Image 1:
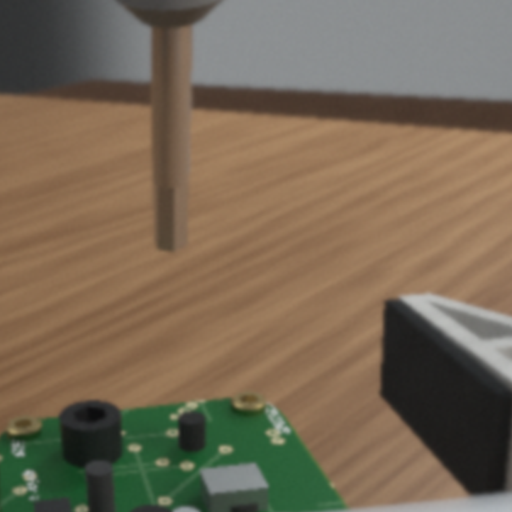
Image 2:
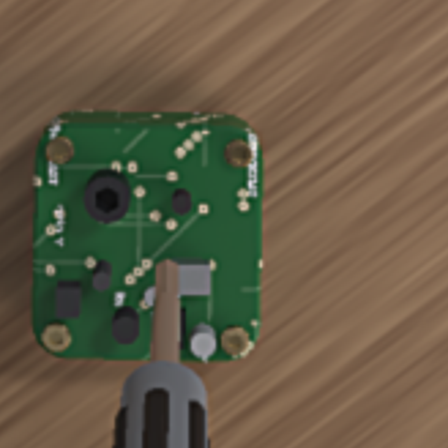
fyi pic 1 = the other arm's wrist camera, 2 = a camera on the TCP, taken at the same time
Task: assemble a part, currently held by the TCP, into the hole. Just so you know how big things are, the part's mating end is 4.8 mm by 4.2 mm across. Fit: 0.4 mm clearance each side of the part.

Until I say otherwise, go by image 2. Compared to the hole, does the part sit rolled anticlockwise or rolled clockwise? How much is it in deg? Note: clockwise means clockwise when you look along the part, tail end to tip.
Unclear from this view: probably between 3 degrees clockwise and 24 degrees anticlockwise. A closer look or another angle would help.
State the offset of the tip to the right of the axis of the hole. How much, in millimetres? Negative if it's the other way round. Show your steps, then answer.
Tip at (167, 269), hole at (107, 200)
Gap along the axis ≈ 27.4 mm
Pushed straight in, it lands at (165, 222)
Its miss has a component of 59.6 px to the right
Scale that way ≈ 4.86 px/mm
Offset = 59.6 / 4.86 = 12.3 mm
So: 12.3
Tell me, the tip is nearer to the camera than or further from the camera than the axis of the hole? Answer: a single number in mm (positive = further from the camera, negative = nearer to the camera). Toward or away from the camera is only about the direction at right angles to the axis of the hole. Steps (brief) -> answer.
Image 2: tip at (167, 269), hole at (107, 200)
Image 1: tip at (170, 244), hole at (90, 414)
Let g be the gap along the axis, d the offset away from image 2's camera, and s the offset to the right in image 2
s ≈ 12.3 mm
In image 2 it looks 10.8 mm out along the axis: 0.29 g + 0.95 d - 0.08 s = 10.8
In image 1 it looks 22.5 mm out along the axis: 0.88 g - 0.48 d + 0.03 s = 22.5
Solving: g = 27.4 mm, d = 4.1 mm
So: 4.1
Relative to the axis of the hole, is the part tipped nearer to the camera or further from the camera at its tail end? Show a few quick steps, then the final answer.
If it were straight, the part would be seen about 19° from end-on
It's seen about 34° from end-on
Its tail end leans 34 - 19 = 15° further from the camera, so its tip points nearer to the camera
So: further
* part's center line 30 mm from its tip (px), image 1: (171, 23)
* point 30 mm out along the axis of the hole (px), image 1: (76, 226)
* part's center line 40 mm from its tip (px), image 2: (162, 426)
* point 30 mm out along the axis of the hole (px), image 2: (100, 249)
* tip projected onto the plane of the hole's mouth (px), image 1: (174, 419)
